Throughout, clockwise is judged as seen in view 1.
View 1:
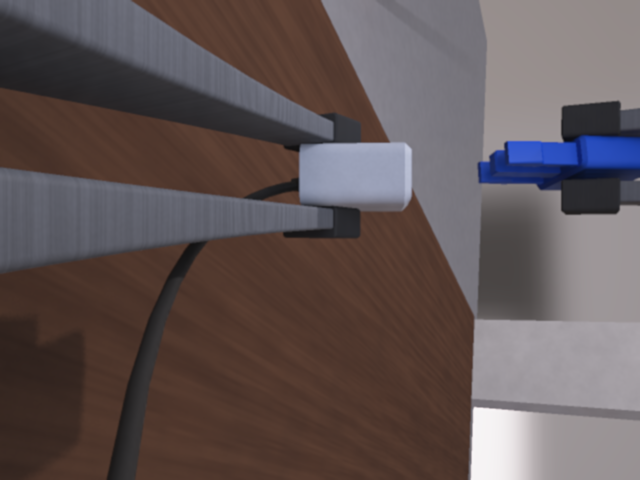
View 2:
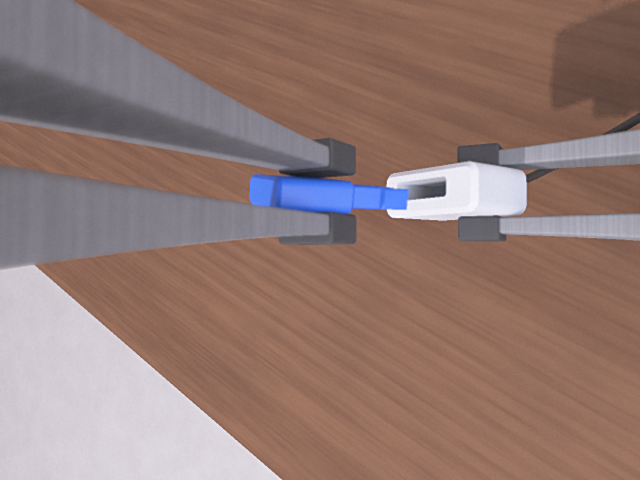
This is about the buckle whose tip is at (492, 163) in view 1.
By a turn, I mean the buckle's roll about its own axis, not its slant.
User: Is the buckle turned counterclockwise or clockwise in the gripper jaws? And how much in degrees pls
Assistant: 10° counterclockwise
